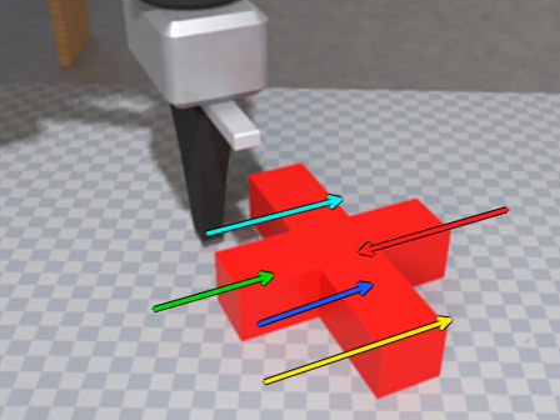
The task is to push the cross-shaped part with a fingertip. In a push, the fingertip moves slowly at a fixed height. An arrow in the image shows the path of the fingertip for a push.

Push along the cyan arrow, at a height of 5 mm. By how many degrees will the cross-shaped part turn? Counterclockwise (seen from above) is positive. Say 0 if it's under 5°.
-38

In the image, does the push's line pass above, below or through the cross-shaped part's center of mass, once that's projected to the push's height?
Above it

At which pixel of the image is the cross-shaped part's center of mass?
(334, 265)

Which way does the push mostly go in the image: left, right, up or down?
right
